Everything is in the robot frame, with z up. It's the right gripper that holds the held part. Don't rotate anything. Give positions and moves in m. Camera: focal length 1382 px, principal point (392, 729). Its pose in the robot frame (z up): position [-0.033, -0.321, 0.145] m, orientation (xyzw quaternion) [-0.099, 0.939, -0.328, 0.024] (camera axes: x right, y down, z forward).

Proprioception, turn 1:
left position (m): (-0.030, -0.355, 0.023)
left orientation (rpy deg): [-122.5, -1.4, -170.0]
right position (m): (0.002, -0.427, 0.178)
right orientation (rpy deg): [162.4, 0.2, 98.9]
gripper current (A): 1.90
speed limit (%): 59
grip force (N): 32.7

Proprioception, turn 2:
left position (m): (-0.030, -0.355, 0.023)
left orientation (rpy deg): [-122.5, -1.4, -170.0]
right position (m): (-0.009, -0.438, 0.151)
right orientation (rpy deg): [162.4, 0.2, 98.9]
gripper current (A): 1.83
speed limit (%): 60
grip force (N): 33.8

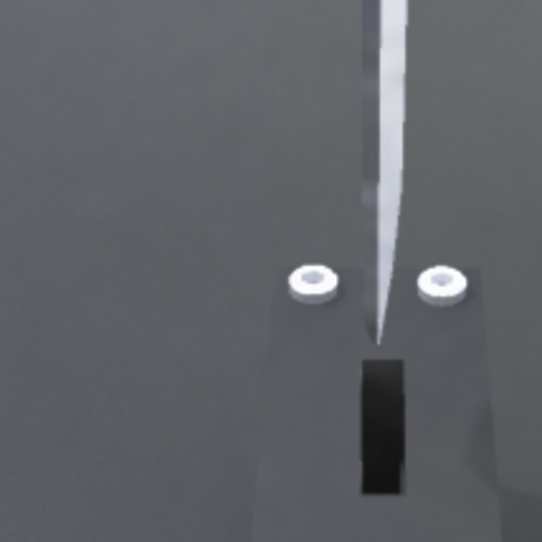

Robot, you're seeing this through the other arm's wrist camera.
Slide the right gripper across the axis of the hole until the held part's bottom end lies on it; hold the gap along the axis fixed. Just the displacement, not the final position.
(-0.001, 0.004, 0.000)
